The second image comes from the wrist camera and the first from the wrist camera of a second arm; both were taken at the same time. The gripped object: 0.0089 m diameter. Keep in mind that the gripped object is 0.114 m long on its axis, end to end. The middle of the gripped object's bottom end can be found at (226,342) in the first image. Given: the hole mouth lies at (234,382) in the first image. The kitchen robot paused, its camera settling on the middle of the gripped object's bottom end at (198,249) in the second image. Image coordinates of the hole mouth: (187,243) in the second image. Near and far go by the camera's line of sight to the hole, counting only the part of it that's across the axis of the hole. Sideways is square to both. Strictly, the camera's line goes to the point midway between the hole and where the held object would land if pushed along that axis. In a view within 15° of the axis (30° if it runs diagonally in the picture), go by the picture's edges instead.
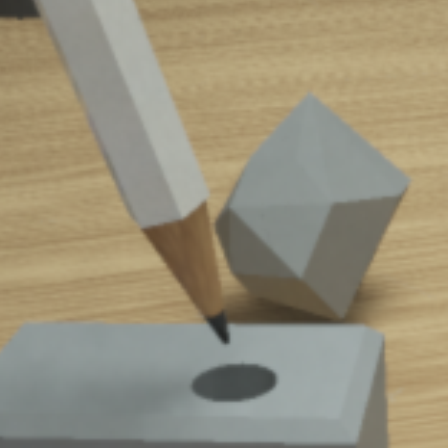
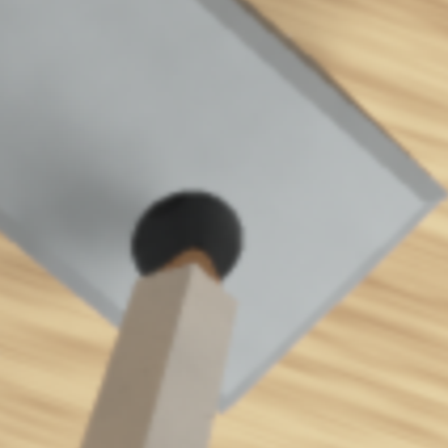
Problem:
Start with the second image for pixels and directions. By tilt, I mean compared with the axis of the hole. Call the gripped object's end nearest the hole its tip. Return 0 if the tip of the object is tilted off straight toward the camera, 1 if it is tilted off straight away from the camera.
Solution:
1

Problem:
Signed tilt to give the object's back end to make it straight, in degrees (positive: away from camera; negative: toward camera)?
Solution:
+10°

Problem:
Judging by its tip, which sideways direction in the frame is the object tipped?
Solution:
Right

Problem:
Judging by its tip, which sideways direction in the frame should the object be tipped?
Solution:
Left

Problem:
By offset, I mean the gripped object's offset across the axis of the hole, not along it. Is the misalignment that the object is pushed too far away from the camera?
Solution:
No

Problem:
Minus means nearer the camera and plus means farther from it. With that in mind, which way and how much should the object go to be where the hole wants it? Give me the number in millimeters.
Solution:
+0.8 mm
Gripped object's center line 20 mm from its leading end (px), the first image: (158,179)
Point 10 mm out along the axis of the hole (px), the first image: (226,297)
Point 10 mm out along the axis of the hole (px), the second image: (211,283)
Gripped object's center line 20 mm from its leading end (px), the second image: (176,330)
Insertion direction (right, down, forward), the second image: [0.02, -0.39, 0.92]
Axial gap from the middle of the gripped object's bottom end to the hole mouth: 4.5 mm
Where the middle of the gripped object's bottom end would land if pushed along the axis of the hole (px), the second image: (187,232)
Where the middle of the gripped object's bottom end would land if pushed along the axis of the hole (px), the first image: (230,379)
